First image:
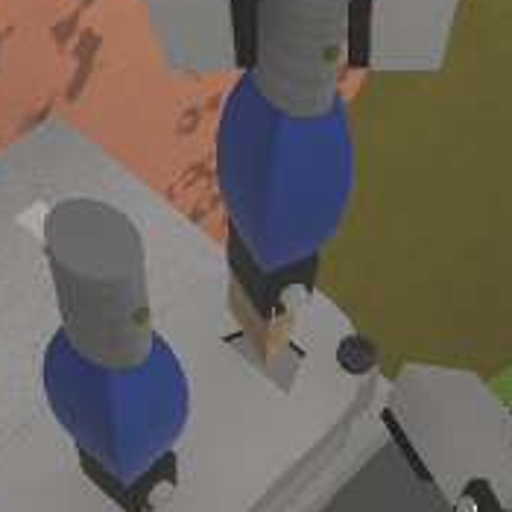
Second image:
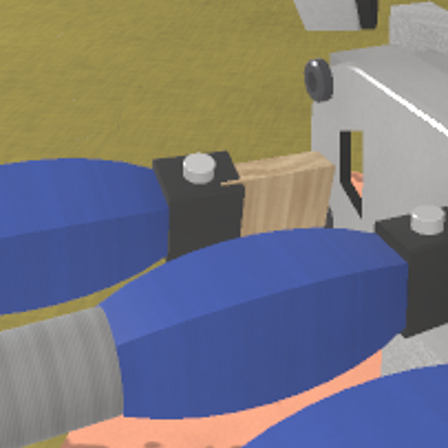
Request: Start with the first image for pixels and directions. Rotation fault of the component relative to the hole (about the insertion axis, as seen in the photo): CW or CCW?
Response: CW
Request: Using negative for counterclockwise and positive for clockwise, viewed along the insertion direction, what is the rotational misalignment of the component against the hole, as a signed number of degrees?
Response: +18.0°
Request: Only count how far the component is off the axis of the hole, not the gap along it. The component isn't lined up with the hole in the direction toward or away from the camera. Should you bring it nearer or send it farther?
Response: Nearer
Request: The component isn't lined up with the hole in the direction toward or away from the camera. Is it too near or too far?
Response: Too far
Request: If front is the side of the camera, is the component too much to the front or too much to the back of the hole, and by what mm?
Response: Too much to the back, 1 mm.
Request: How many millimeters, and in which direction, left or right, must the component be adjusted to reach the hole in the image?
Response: 1 mm, right
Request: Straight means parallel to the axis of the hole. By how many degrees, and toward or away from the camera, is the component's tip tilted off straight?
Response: 2.1 degrees, toward the camera.
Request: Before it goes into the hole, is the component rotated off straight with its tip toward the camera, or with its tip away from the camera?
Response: It's rotated with its tip toward the camera.
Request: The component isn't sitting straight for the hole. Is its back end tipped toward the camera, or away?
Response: Away
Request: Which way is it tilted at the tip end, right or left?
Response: left
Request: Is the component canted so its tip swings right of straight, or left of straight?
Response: Left
